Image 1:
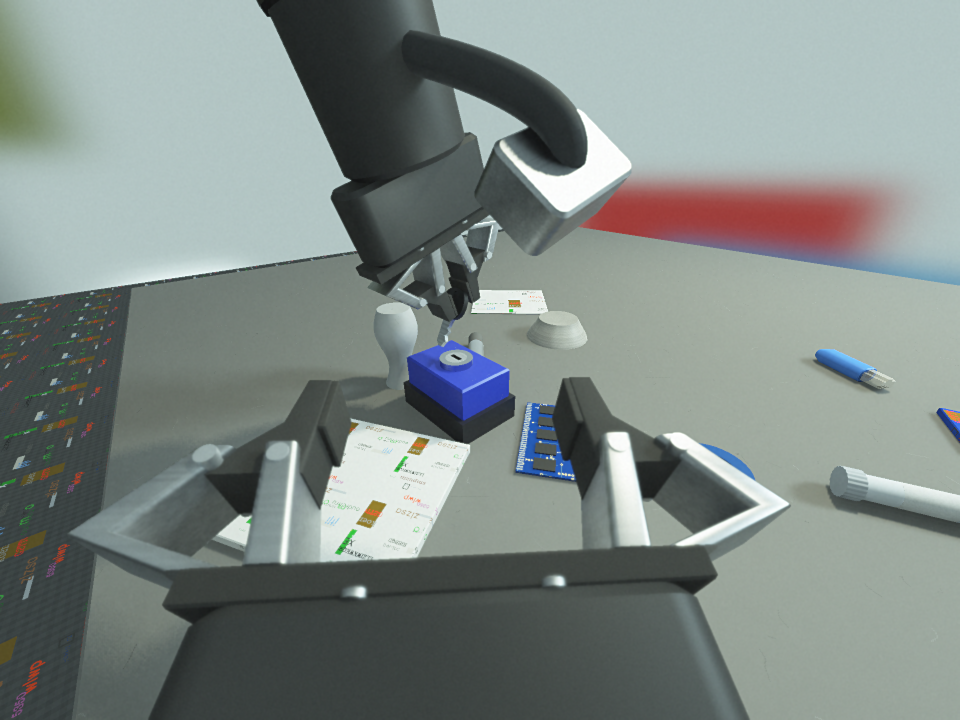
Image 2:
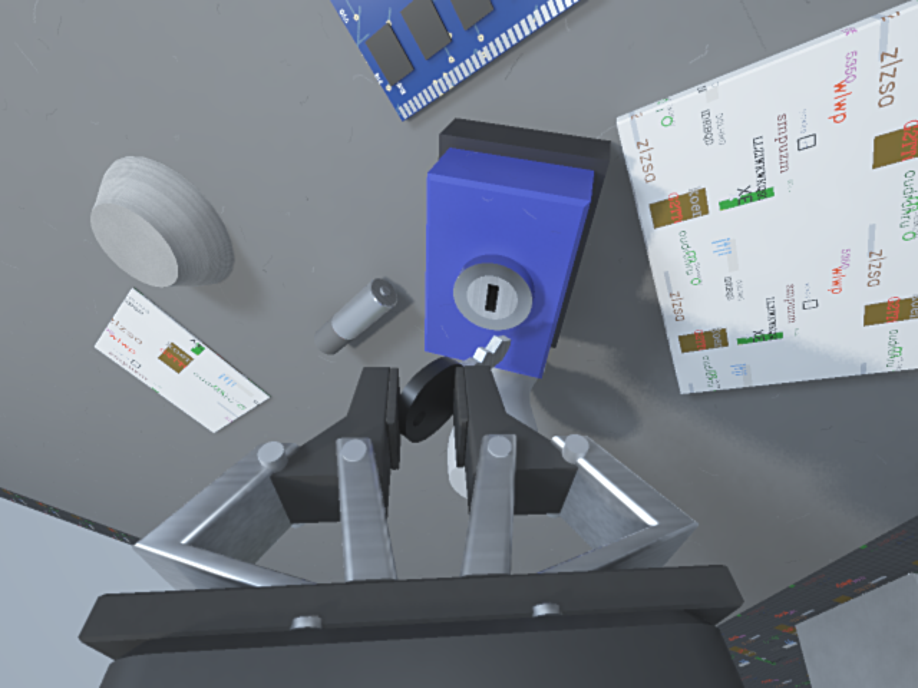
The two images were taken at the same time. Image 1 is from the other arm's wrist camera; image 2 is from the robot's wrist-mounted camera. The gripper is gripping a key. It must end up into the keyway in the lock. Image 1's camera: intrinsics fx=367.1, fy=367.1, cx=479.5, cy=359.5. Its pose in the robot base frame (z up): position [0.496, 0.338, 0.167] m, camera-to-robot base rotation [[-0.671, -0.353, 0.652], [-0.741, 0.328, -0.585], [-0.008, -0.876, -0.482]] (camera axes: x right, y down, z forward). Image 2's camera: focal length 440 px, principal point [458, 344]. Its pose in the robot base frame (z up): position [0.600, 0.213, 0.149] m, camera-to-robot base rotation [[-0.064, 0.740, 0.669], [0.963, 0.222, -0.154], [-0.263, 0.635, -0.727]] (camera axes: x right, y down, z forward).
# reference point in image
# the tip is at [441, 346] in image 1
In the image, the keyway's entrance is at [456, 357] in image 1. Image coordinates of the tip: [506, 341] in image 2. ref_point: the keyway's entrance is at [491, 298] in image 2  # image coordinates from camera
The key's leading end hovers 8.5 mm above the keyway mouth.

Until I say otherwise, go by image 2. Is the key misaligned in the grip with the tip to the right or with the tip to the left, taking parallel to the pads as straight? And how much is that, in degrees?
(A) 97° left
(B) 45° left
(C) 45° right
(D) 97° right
C
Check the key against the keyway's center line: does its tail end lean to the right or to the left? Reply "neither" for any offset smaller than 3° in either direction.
left
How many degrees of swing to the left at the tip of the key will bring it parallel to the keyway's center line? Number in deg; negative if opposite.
+26
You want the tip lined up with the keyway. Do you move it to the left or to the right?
left
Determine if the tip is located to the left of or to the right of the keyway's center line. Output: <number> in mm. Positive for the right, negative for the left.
+7.9
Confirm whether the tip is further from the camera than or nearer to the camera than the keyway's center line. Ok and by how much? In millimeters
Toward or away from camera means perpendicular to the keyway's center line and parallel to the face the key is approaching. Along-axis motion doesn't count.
further, 6.4 mm
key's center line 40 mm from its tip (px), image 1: [458, 289]
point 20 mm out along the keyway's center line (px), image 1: [455, 331]
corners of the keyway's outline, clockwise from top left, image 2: [488, 283], [499, 285], [495, 312], [484, 310]
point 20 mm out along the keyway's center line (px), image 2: [475, 342]
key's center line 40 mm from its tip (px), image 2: [403, 422]
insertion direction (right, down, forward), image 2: [0.26, -0.63, 0.73]
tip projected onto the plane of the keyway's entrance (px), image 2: [512, 323]
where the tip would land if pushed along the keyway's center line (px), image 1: [441, 356]
